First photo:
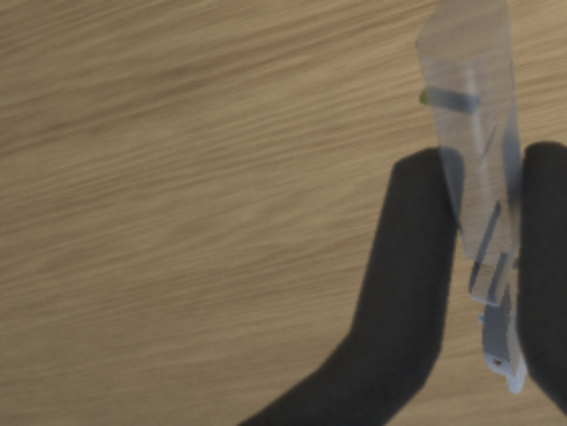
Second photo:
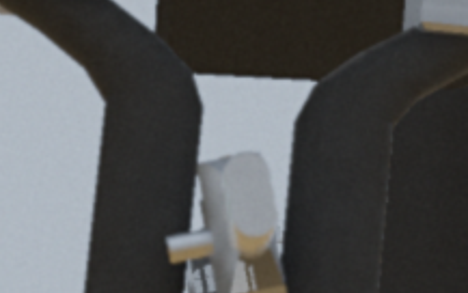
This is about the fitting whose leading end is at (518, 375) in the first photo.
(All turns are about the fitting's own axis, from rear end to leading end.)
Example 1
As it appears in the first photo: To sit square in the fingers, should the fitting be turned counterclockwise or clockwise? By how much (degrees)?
counterclockwise, 16°
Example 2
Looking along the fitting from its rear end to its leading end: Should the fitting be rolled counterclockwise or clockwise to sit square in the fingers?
counterclockwise
